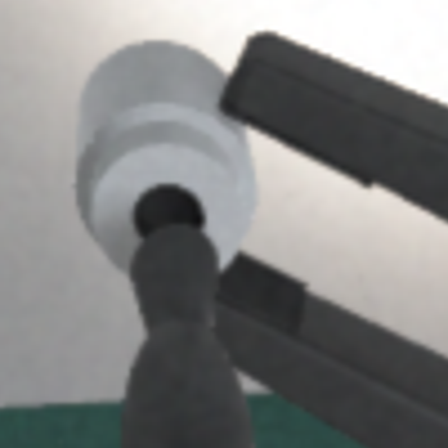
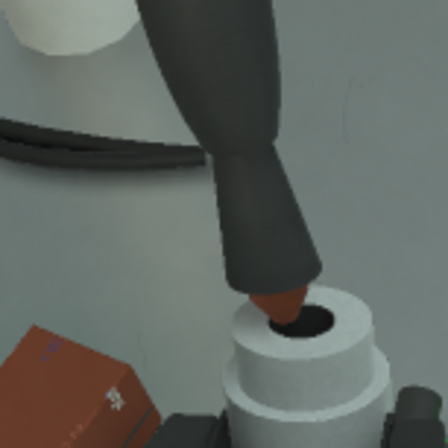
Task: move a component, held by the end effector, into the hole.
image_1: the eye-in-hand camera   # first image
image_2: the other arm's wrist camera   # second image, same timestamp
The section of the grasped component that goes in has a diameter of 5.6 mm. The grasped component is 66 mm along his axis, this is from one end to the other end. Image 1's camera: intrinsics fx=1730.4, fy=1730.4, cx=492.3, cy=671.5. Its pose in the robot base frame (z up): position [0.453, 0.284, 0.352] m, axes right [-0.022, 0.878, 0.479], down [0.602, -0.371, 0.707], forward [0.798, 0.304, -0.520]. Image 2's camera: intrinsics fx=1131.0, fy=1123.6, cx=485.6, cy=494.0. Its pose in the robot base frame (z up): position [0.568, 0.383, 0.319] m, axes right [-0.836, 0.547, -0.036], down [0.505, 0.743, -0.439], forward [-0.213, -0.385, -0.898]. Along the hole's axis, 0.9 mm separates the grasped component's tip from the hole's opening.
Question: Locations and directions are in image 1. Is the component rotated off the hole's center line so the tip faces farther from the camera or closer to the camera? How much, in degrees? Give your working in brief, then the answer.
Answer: If it were straight, the component would be seen about 23° from end-on
It's seen about 30° from end-on
Its rear end leans 30 - 23 = 7° farther from the camera, so its tip points closer to the camera
Answer: Closer, 7°
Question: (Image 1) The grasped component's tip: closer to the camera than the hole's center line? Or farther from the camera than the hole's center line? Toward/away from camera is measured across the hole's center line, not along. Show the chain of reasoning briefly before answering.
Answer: Image 1: tip at (172, 239), hole at (169, 218)
Image 2: tip at (285, 316), hole at (301, 320)
Let g be the gap along the axis, d the offset away from image 1's camera, and s the offset to the right in image 1
s ≈ 0.2 mm
In image 1 it looks 1.8 mm out along the axis: 0.38 g + 0.93 d = 1.8
In image 2 it looks 0.5 mm out along the axis: 0.86 g - 0.15 d - 0.5 s = 0.5
Solving: g = 1.0 mm, d = 1.5 mm
Answer: Farther
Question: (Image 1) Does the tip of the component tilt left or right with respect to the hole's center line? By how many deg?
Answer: 0°
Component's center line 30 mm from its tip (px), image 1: (188, 444)
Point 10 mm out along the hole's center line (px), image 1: (172, 265)
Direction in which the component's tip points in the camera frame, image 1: [-0.17, -0.70, 0.70]
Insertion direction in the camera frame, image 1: [-0.17, -0.60, 0.78]
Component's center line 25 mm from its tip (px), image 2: (218, 53)
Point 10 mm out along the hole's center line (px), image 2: (293, 224)
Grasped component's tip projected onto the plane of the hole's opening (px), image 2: (286, 325)
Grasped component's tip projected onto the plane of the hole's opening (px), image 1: (172, 235)
